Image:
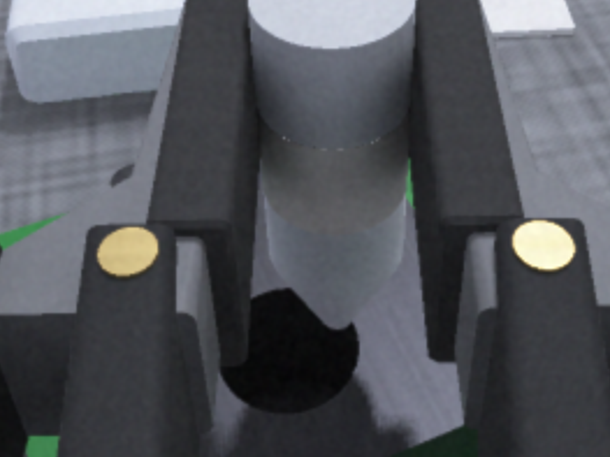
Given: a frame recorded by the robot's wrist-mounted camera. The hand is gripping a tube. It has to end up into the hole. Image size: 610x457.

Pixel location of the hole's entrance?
[288, 347]

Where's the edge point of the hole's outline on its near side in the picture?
[290, 413]

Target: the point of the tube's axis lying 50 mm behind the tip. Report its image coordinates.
[332, 21]

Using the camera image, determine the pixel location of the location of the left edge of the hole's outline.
[216, 352]

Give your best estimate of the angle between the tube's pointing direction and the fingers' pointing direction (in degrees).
90 deg

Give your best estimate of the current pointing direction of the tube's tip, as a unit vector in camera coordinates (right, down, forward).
[0.01, 0.79, 0.61]

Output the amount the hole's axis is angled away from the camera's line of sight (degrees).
34 deg

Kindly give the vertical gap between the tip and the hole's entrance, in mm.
7.1 mm

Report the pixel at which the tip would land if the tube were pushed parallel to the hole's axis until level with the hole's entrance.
[338, 346]

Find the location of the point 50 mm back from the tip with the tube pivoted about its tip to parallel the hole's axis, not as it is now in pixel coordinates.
[328, 22]

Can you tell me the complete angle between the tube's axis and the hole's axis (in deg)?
0 deg
